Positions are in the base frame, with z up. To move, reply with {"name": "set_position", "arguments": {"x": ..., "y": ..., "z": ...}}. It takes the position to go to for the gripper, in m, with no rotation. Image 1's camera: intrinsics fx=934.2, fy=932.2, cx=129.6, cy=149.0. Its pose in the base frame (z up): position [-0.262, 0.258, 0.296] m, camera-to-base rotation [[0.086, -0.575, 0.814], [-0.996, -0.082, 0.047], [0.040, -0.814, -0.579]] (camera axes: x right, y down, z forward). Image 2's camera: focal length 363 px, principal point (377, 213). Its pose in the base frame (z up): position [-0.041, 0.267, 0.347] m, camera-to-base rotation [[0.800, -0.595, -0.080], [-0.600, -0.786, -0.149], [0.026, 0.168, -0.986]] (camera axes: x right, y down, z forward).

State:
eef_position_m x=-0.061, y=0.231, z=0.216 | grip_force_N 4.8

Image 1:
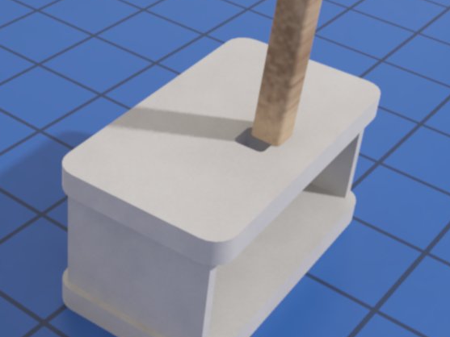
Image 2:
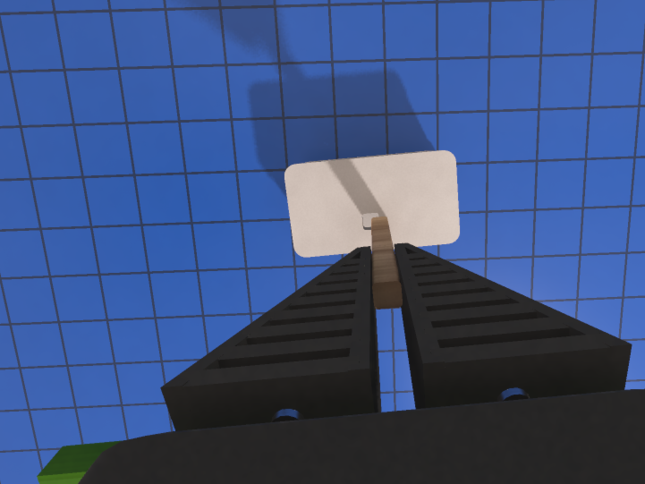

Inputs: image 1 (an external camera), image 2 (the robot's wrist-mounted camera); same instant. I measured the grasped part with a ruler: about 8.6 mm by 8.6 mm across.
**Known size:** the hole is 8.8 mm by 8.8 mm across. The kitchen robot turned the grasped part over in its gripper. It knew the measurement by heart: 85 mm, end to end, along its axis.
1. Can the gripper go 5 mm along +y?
{"name": "set_position", "arguments": {"x": -0.061, "y": 0.236, "z": 0.216}}
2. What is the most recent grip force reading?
4.8 N
